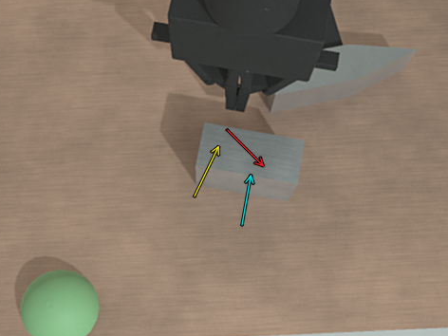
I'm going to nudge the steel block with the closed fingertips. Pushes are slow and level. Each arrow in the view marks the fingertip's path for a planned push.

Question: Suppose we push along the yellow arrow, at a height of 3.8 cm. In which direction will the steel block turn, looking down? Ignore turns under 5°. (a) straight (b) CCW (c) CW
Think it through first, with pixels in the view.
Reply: The push goes from (194, 196) to (218, 146).
In the view, it goes mostly up.
The center of mass is at (247, 163). Projected to the push's height, it's at (249, 156).
The push's line passes left of the center of mass.
Pushing up, left of the center of mass, turns it clockwise.
Answer: c
